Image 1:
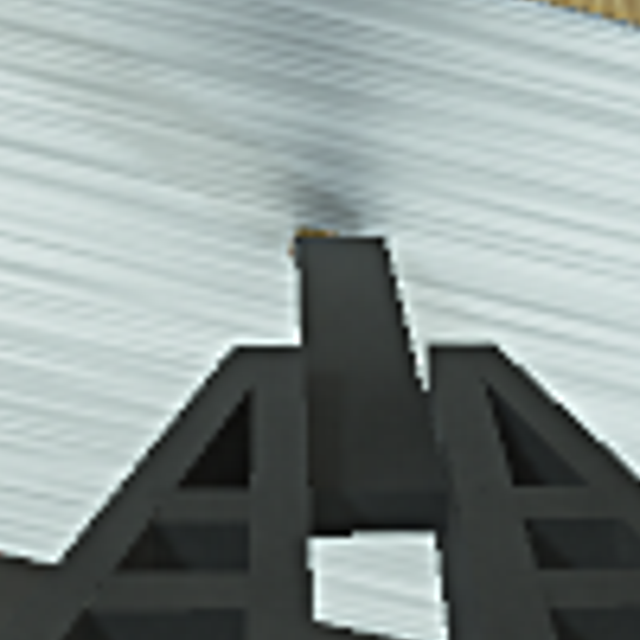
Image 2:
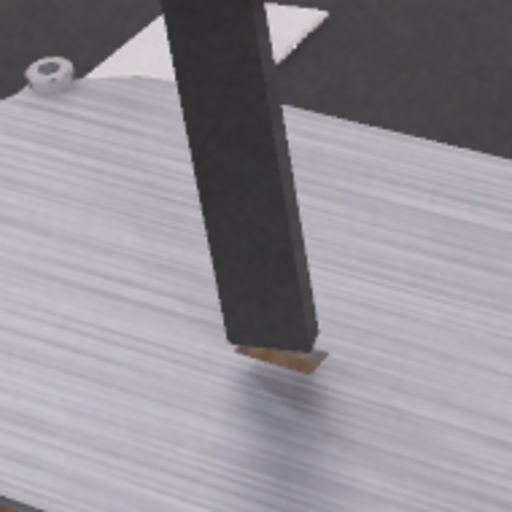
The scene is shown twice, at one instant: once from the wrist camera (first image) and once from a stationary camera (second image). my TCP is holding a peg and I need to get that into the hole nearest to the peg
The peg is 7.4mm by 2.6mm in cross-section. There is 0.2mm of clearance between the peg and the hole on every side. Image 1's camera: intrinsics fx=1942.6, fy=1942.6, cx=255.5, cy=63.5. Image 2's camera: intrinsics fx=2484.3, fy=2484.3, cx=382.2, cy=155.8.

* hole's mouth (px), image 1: (338, 252)
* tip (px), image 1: (340, 251)
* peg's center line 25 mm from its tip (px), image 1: (353, 338)
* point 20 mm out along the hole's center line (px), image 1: (351, 341)
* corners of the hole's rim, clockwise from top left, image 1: (297, 226), (387, 246), (378, 279), (289, 258)
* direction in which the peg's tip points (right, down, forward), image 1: [0.01, -0.15, 0.99]
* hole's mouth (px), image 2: (280, 352)
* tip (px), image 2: (273, 337)
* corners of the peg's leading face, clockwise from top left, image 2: (237, 322), (319, 332), (310, 353), (227, 343)
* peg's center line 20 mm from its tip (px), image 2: (241, 158)
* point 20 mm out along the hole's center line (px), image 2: (252, 161)
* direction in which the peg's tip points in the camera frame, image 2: [0.10, 0.77, 0.63]
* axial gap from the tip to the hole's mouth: 2.3 mm
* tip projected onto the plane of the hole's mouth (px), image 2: (276, 358)
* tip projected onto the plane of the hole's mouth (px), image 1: (339, 243)
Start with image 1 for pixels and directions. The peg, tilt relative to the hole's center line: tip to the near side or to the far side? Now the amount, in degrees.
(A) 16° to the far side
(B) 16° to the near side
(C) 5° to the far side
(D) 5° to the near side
C
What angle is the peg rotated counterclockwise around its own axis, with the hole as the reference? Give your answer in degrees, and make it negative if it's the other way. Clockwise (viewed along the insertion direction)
14
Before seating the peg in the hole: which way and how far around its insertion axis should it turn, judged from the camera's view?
clockwise 14°
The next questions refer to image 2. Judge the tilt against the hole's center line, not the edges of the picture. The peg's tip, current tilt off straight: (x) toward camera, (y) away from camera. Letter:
y
